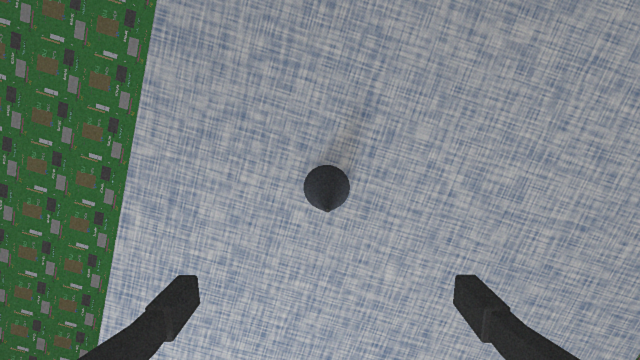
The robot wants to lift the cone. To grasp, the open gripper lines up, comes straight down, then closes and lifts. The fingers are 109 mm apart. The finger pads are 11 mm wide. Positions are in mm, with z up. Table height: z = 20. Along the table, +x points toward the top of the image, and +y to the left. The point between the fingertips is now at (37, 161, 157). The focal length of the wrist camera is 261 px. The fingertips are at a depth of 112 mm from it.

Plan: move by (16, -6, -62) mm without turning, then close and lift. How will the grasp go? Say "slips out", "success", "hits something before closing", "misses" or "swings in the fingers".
misses
